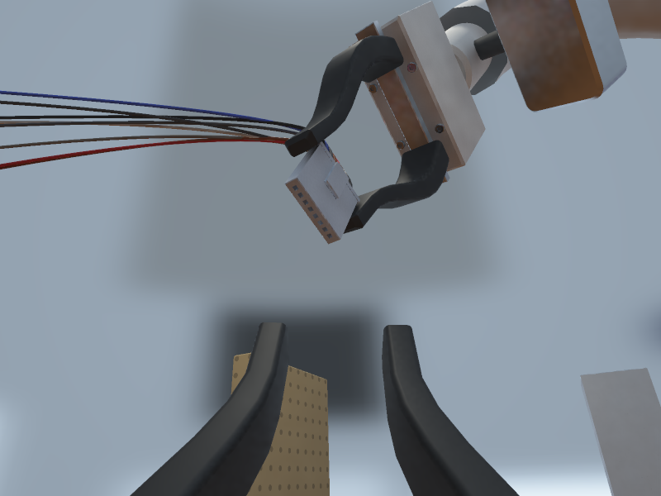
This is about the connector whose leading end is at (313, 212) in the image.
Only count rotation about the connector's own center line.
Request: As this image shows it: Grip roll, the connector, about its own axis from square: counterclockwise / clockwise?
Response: Counterclockwise
